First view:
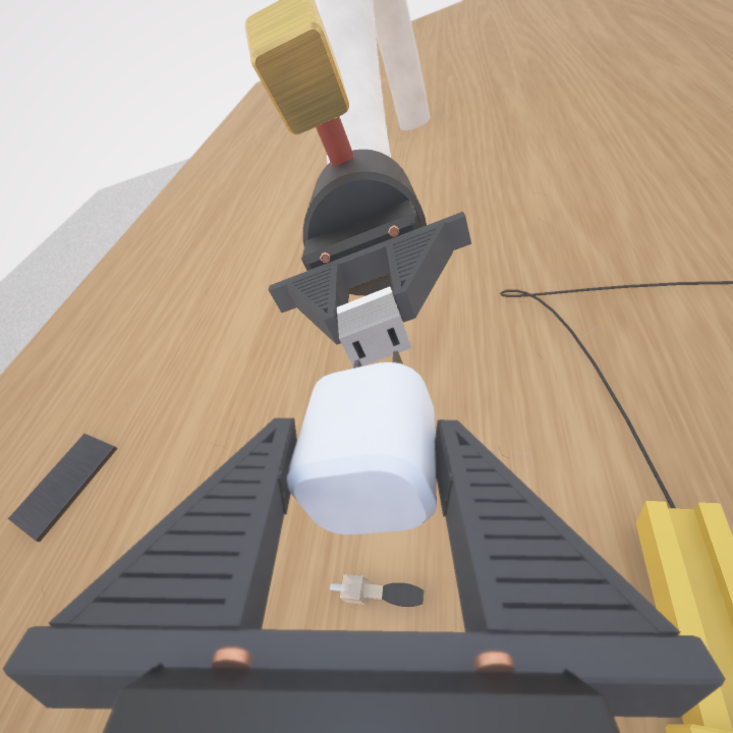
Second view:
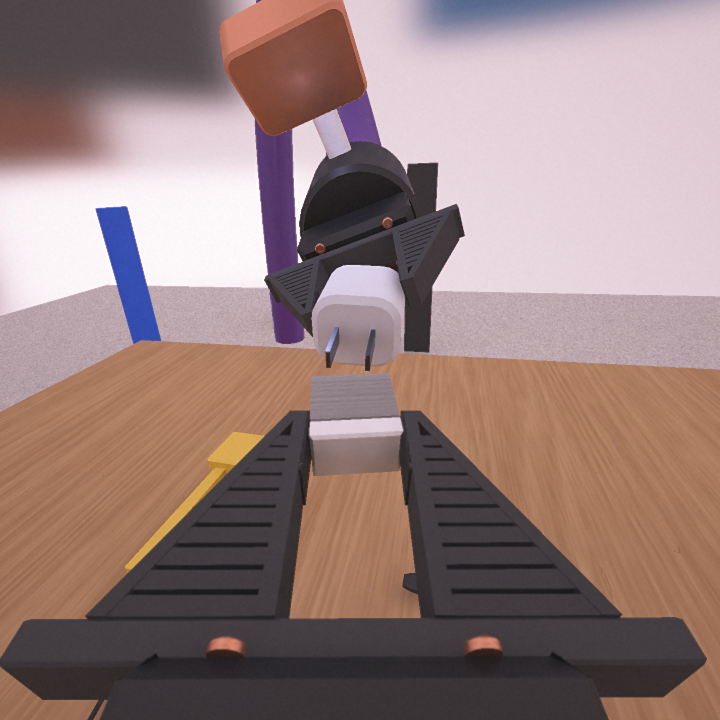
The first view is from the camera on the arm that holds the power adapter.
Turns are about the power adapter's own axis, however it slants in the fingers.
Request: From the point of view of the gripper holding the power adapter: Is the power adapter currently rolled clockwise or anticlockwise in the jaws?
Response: anticlockwise
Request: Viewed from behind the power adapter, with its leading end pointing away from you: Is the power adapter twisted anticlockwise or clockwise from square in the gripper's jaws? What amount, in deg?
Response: anticlockwise, 21 degrees
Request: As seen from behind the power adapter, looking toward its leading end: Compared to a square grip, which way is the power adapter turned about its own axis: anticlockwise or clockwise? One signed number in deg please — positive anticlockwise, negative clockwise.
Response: 21
